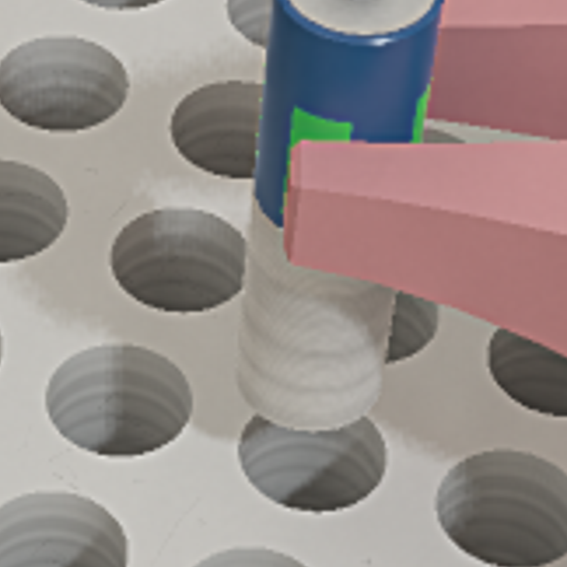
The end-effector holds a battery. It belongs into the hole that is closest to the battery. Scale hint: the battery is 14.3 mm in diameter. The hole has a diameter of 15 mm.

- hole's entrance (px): [312, 453]
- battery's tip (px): [307, 377]
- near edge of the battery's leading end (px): [300, 433]
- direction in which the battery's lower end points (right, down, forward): [-0.02, 0.57, 0.82]
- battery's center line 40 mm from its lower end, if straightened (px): [347, 71]
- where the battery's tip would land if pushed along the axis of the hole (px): [298, 453]
